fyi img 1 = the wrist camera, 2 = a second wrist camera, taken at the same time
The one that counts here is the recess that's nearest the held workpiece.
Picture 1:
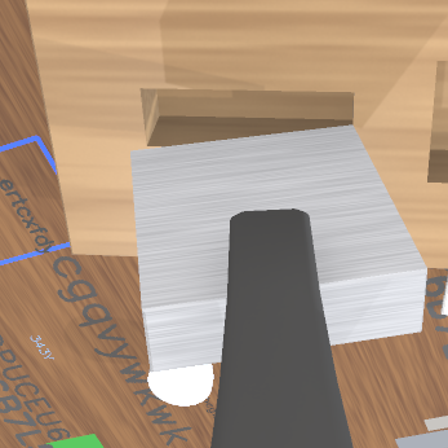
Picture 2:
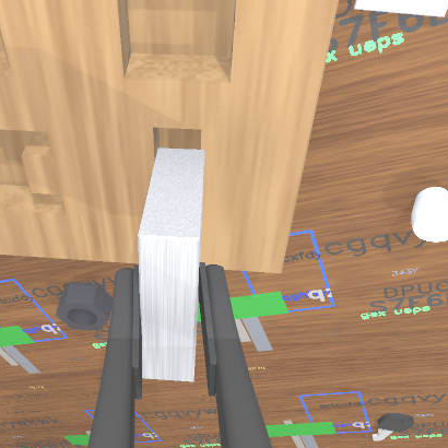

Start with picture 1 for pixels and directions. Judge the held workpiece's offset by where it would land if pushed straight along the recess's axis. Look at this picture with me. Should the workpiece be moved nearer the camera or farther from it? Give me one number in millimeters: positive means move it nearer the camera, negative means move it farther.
+2.0 mm

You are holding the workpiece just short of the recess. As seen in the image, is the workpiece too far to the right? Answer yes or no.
Yes

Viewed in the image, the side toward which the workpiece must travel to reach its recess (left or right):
Left

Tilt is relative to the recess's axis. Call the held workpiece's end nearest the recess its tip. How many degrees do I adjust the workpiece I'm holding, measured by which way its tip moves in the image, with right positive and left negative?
15°
